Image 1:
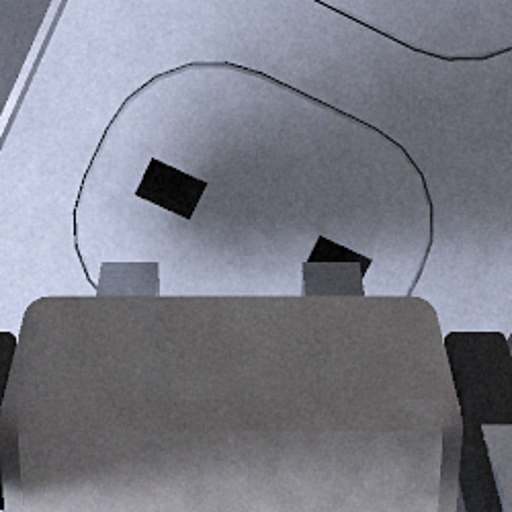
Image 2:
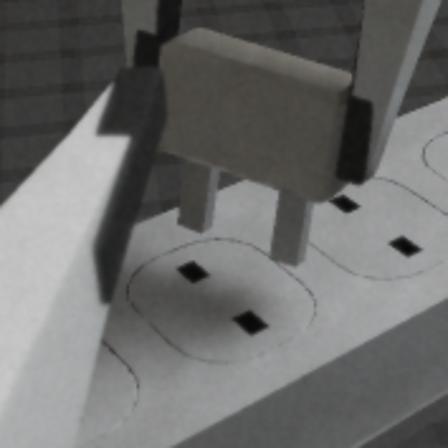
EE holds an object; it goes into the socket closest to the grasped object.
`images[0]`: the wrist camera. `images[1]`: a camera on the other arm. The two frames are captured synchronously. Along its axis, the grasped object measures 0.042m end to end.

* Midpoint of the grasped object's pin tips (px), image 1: (230, 276)
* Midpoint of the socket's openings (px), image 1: (255, 227)
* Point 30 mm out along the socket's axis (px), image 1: (281, 299)
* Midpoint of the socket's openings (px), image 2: (220, 296)
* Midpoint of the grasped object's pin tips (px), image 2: (240, 244)
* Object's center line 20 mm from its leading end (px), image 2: (252, 158)
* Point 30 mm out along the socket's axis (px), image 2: (215, 179)
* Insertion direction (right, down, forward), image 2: [-0.03, 0.87, 0.49]
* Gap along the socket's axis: 13.8 mm
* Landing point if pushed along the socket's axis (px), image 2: (241, 296)
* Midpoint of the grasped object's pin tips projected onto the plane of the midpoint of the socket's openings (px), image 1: (221, 245)
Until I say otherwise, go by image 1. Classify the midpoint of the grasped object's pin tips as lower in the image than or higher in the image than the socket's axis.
Lower
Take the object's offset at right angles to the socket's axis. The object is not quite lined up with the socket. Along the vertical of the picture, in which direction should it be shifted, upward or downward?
Upward
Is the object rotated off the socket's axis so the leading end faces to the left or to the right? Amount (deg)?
4° right
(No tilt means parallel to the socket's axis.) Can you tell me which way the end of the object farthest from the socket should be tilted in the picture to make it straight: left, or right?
Right
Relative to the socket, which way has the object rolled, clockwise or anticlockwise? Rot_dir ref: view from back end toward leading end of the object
Anticlockwise
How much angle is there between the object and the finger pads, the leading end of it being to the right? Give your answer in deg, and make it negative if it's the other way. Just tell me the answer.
0
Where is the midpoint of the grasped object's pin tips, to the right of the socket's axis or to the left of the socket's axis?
Left
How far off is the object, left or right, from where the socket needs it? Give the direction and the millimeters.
4.0 mm left
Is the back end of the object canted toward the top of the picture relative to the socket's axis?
No
